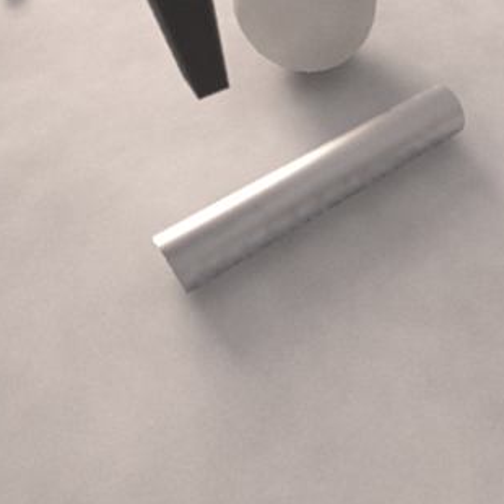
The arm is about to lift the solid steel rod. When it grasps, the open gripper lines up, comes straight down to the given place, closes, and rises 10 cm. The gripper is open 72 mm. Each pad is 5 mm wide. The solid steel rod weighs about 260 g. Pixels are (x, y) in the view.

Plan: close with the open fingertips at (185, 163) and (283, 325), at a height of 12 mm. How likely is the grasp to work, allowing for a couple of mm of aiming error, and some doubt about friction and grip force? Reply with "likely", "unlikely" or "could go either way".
could go either way
